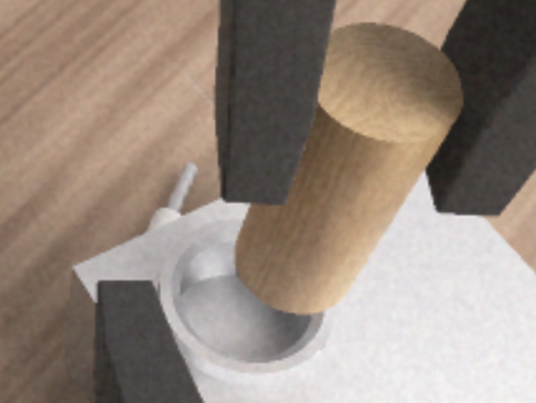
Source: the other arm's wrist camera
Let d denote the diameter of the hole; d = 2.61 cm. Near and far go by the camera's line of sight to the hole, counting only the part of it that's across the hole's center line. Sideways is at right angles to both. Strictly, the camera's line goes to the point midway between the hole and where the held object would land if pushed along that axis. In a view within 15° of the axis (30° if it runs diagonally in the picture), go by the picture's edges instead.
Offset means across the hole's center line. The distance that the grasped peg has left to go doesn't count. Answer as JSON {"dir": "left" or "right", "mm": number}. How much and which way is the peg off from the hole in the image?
{"dir": "right", "mm": 5.4}

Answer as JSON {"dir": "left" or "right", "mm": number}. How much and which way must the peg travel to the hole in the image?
{"dir": "left", "mm": 5.4}
